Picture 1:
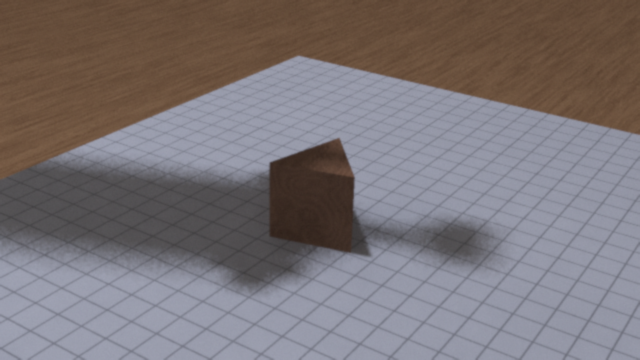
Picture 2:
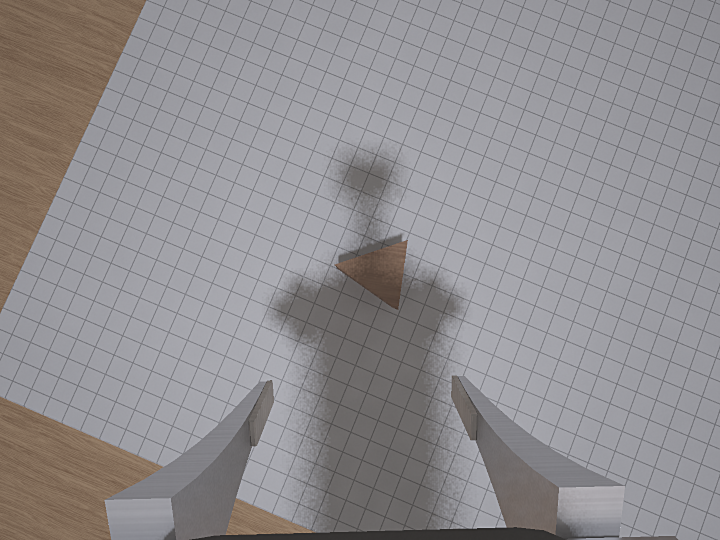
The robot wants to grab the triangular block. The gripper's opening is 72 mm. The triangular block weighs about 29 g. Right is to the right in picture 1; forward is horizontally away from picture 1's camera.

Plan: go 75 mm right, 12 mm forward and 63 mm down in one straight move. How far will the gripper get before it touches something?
All the way
